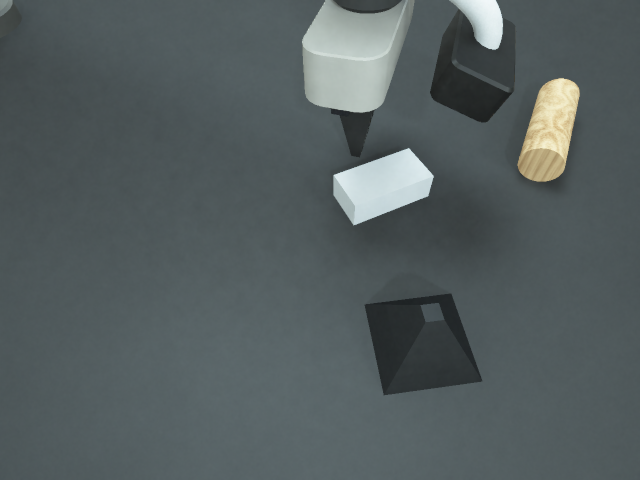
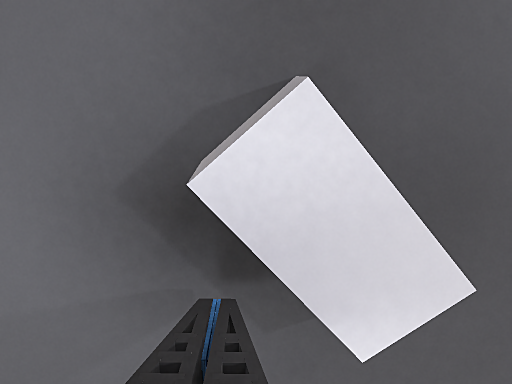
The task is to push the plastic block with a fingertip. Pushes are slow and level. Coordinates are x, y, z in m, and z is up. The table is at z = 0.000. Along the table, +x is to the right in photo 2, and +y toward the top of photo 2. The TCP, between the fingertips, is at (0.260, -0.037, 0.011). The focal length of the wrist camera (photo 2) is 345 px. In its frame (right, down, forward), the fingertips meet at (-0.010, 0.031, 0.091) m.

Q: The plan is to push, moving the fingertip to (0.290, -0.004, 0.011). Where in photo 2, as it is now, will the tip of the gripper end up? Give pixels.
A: (339, 190)

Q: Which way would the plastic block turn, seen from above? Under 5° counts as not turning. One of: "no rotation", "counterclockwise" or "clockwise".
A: clockwise
